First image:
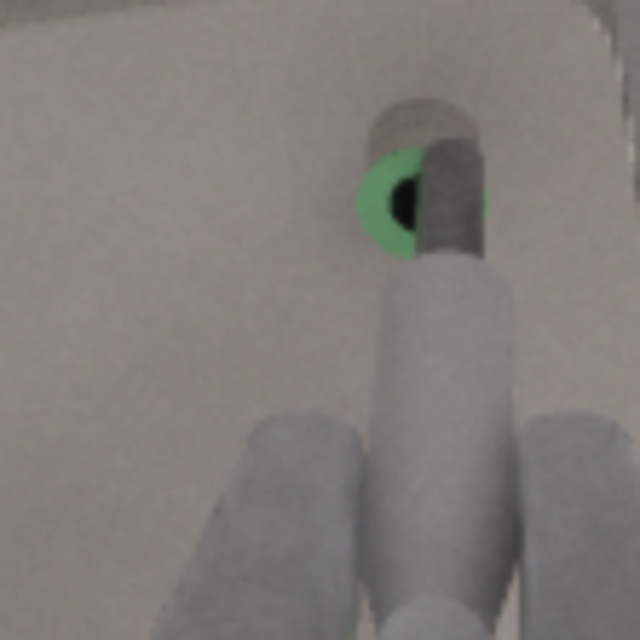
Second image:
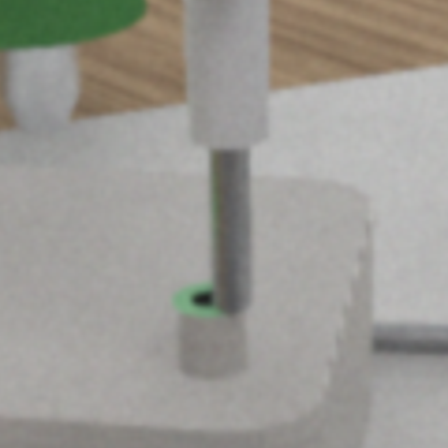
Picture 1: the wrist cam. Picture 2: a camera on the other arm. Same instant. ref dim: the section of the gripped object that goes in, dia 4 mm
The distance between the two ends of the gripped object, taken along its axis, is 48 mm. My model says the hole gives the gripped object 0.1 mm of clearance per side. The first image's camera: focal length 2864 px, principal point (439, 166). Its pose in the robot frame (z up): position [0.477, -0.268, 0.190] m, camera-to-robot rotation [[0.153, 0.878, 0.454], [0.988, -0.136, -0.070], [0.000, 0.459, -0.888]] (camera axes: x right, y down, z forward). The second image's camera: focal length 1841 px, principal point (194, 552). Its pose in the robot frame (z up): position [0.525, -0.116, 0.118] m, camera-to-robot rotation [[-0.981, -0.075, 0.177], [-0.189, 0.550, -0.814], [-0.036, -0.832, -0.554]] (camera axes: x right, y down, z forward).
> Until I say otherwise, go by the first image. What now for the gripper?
Shift the gripped object 1.8 mm to the left and 2.9 mm further from the camera. Then guide it straight in.

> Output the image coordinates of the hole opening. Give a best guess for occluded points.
(423, 203)

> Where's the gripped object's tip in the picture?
(452, 162)

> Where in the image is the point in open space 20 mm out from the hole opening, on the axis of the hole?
(421, 375)

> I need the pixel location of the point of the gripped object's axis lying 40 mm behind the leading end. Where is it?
(437, 543)

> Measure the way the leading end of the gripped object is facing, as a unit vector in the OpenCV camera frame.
[0.02, -0.46, 0.89]

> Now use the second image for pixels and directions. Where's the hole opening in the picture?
(210, 299)

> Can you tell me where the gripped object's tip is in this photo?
(232, 308)

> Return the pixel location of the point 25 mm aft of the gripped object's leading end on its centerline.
(227, 62)

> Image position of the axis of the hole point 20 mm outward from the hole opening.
(204, 108)

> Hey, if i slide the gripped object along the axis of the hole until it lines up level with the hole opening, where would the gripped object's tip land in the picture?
(232, 310)

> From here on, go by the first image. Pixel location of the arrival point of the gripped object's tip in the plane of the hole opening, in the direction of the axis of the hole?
(452, 161)
